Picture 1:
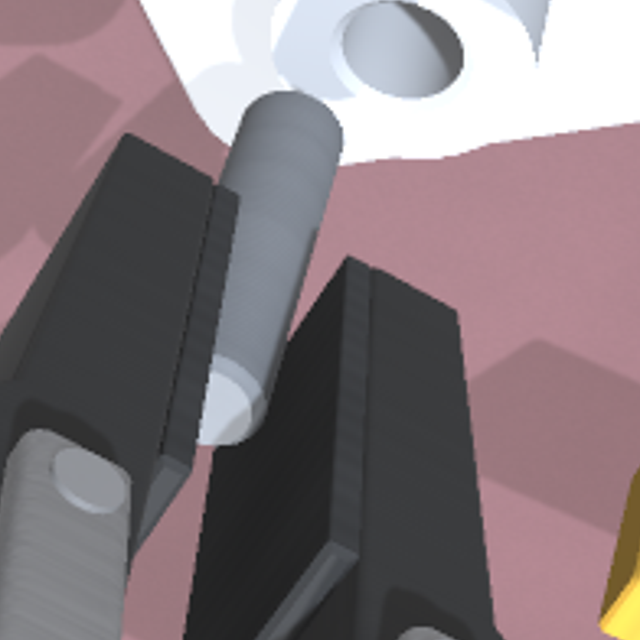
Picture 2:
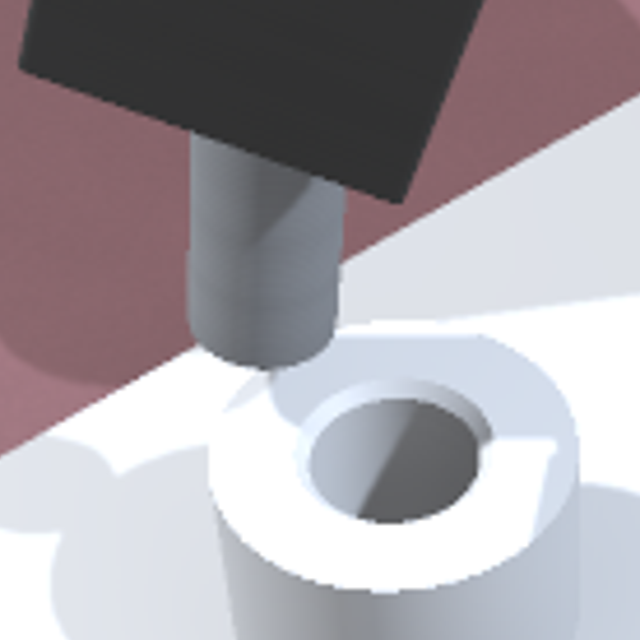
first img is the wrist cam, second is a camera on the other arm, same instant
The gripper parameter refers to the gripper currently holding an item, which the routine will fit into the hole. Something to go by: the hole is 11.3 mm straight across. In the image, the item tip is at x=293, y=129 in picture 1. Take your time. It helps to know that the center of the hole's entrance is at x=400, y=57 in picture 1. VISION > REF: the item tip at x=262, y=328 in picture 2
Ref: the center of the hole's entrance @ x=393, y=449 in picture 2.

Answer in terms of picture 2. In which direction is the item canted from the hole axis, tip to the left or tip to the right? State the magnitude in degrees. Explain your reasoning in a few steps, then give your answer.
Tip at x=262, y=328
10 mm back along its center line: x=266, y=211
If it were straight, that would be at x=247, y=211
The difference has a component of 19.2 px to the right
At about 16.01 px/mm, that's 19.2 / 16.01 = 1.2 mm
Its rear end leans asin(1.2 / 10) = 7° that way, so its tip points to the left
Answer: left, 7°
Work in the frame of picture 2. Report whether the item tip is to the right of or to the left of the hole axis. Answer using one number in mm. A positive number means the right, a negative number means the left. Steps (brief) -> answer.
Tip at x=262, y=328, hole at x=393, y=449
Gap along the axis ≈ 5.0 mm
Pushed straight in, it lands at x=269, y=382
Its miss has a component of 116.6 px to the left
Scale that way ≈ 15.15 px/mm
Offset = 116.6 / 15.15 = 7.7 mm
Answer: -7.7
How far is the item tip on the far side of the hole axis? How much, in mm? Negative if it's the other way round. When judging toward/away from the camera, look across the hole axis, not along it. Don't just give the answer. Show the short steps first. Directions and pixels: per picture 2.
Picture 2: tip at x=262, y=328, hole at x=393, y=449
Picture 1: tip at x=293, y=129, hole at x=400, y=57
Let g be the gap along the axis, d the offset away from picture 2's camera, and s the offset to the right in picture 2
s ≈ -7.7 mm
In picture 2 it looks 8.6 mm out along the axis: 0.69 g + 0.72 d + 0.02 s = 8.6
In picture 1 it looks -7.6 mm across the axis (right is positive): -1.0 d + 0.02 s = -7.6
Solving: g = 4.9 mm, d = 7.4 mm
Answer: +7.4
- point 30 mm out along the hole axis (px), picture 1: x=333, y=290
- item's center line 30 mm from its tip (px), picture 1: x=224, y=339
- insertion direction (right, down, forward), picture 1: [0.24, -0.64, 0.73]
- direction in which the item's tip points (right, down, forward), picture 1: [0.21, -0.55, 0.81]
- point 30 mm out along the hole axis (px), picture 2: x=364, y=81
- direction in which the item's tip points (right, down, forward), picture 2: [-0.08, 0.67, 0.74]
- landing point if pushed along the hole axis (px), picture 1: x=305, y=94
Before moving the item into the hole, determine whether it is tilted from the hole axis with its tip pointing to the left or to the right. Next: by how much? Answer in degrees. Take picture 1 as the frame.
0°
